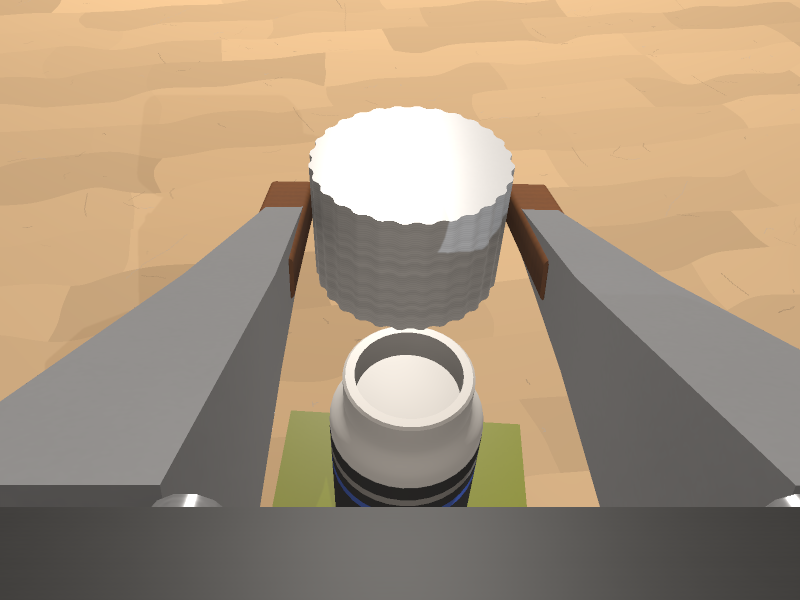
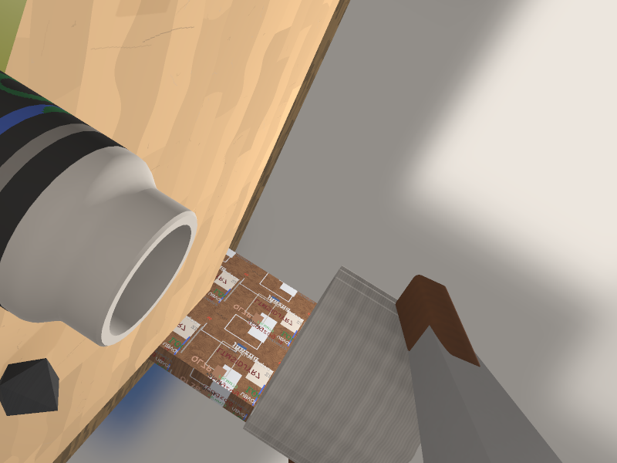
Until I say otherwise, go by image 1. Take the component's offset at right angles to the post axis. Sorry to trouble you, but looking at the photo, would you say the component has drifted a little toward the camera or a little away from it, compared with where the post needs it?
away
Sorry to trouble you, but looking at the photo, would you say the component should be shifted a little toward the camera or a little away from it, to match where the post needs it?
toward
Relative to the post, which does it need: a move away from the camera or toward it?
toward
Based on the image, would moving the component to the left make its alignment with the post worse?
Yes
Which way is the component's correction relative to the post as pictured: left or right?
Right
